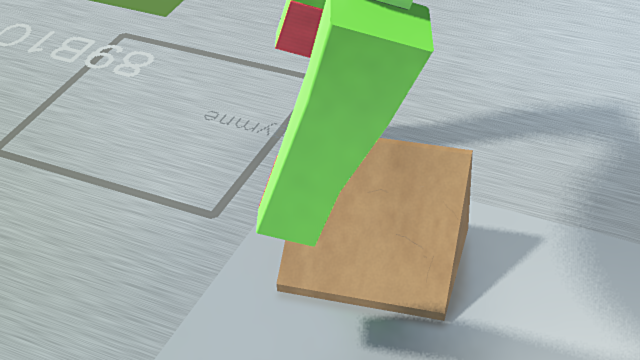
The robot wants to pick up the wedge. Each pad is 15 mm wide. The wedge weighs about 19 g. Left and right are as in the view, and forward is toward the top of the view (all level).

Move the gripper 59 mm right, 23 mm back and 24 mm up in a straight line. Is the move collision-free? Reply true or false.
true
